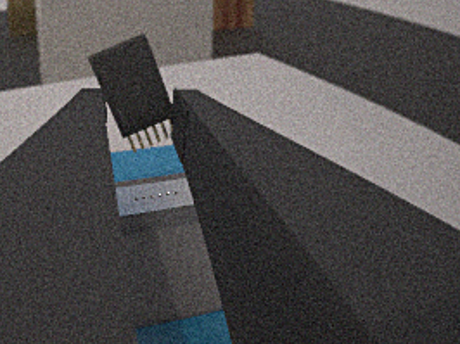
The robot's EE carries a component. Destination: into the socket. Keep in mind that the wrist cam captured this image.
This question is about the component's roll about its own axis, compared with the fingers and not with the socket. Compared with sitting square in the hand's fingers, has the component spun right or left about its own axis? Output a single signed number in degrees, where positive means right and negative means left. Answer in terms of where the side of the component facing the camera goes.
6
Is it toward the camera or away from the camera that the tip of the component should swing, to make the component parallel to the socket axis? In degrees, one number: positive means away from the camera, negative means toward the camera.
-7
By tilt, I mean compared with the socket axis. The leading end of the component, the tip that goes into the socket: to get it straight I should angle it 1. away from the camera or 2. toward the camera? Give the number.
2
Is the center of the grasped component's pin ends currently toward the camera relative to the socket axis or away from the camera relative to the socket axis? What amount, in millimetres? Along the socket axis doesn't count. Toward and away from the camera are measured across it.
2.2 mm away
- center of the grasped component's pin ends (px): (155, 143)
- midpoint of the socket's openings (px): (155, 195)
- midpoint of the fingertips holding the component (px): (138, 111)
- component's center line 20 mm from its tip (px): (131, 84)
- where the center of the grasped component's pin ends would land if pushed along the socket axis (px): (153, 191)
